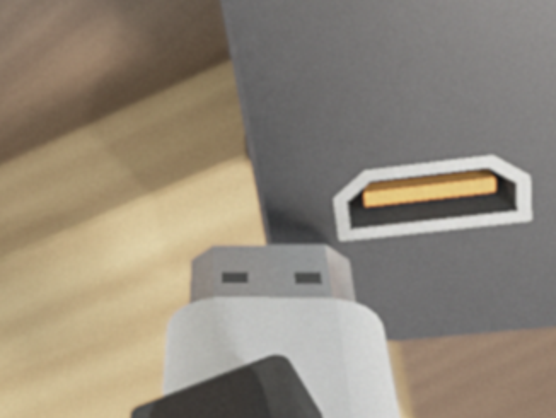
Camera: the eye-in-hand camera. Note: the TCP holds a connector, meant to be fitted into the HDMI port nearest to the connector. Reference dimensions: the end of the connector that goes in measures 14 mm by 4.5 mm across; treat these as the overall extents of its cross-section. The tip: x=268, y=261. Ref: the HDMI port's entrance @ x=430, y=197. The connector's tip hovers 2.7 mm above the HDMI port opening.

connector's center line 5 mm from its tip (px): x=271, y=303
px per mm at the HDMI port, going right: 11.7
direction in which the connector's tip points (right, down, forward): [0.07, -0.52, 0.85]
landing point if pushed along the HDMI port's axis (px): x=267, y=242
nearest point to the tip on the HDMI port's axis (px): x=436, y=215
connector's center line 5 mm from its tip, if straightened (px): x=270, y=300
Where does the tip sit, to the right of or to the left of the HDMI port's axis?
left
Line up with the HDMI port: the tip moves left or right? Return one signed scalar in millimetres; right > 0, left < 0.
14.9
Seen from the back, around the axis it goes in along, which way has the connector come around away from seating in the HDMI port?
Clockwise
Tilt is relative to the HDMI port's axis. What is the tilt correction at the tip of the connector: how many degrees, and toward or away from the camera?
4.1° away from the camera
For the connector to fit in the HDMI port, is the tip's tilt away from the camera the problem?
No
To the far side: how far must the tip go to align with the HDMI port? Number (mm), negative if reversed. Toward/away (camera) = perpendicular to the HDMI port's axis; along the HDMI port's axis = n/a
-2.5
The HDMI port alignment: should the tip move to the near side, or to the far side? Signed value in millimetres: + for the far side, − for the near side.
-2.5
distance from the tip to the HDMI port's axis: 15.2 mm
